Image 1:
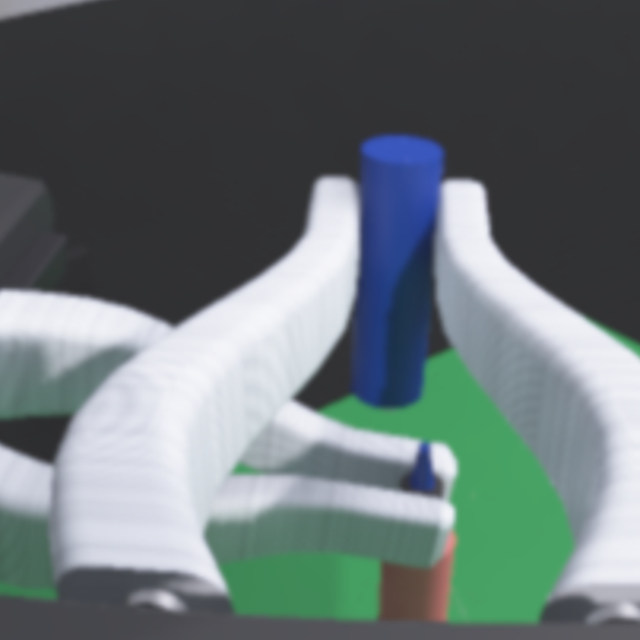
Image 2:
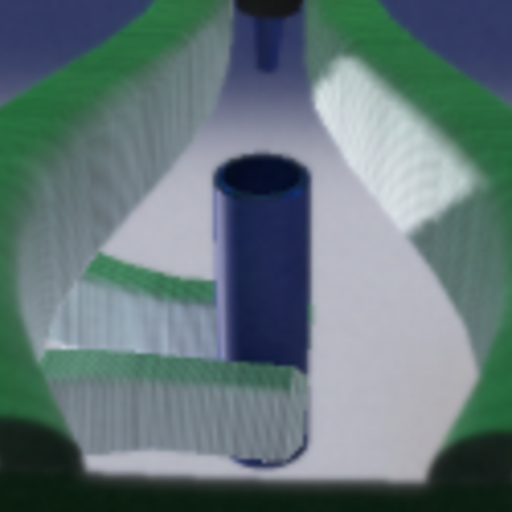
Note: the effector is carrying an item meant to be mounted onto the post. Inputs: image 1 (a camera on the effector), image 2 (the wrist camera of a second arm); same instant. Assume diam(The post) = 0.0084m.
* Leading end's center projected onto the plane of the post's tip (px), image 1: (384, 445)
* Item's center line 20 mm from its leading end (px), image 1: (394, 277)
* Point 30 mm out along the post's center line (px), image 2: (261, 284)
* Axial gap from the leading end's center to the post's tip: 10.7 mm
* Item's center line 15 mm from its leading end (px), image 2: (262, 282)
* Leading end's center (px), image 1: (386, 390)
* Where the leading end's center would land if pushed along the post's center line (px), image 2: (263, 91)
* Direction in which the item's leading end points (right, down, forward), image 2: [-0.01, -0.93, -0.37]
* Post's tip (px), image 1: (424, 446)
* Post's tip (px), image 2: (267, 68)
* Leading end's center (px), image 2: (261, 175)
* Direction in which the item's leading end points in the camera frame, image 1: [-0.05, 0.90, 0.42]
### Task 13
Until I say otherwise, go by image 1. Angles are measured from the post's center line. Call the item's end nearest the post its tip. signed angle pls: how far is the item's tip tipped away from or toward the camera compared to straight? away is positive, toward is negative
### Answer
-2°
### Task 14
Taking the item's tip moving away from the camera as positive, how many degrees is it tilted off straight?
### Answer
-2°
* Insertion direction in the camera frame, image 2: [0.02, -0.93, -0.36]
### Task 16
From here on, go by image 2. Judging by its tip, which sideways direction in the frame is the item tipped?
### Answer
Left
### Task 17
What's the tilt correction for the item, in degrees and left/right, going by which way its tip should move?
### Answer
2° right
